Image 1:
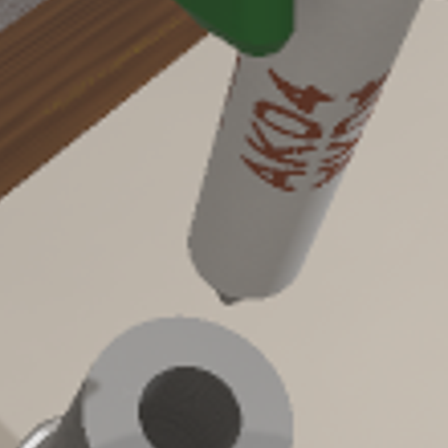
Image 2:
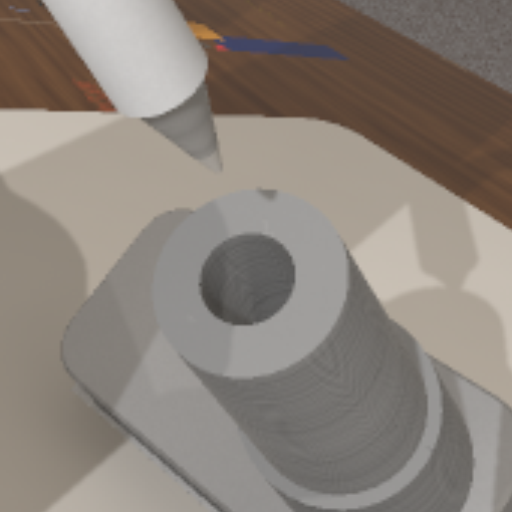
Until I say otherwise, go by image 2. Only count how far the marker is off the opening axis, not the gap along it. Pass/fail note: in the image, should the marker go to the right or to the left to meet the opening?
To the left
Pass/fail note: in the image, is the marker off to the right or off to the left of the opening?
Off to the right
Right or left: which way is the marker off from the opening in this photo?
It's off to the right.
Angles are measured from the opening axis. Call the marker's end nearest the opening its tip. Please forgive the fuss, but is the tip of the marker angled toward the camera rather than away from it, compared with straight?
Yes
